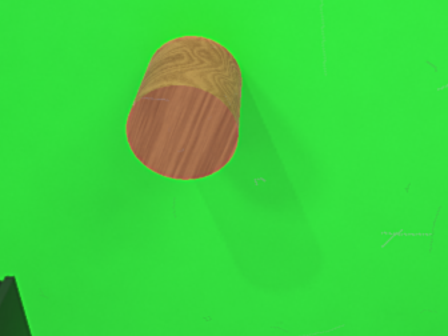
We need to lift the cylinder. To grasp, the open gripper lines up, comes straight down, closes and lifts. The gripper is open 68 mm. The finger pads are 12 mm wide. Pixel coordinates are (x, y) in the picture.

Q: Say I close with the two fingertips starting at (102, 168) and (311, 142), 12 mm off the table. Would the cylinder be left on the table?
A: Yes
